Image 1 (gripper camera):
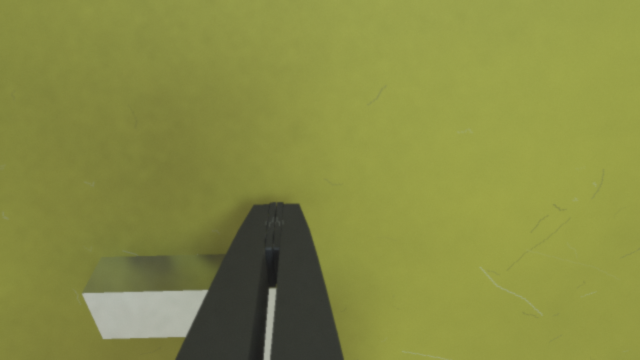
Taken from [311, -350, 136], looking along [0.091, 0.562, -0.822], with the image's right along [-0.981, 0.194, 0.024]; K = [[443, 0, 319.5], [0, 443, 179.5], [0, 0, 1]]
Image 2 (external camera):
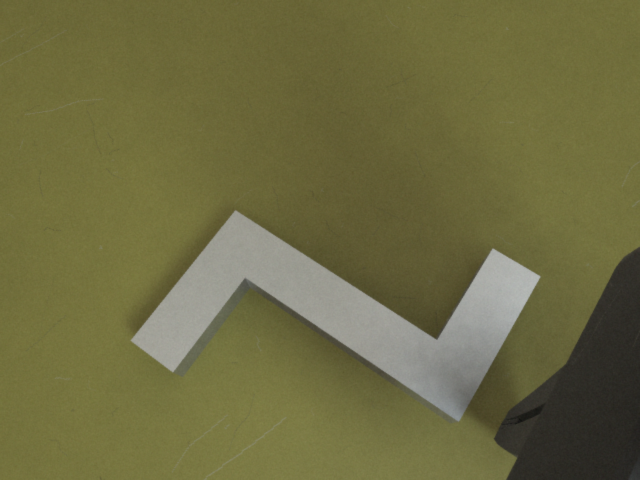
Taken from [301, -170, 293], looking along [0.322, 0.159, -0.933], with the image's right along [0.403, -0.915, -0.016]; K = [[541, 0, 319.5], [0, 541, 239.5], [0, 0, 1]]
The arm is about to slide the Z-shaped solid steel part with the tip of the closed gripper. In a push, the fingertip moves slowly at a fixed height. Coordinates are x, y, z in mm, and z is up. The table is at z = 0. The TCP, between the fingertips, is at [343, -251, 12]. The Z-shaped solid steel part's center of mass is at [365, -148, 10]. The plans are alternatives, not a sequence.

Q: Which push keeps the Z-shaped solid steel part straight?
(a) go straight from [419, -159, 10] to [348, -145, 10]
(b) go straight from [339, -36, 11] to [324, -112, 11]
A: (a)
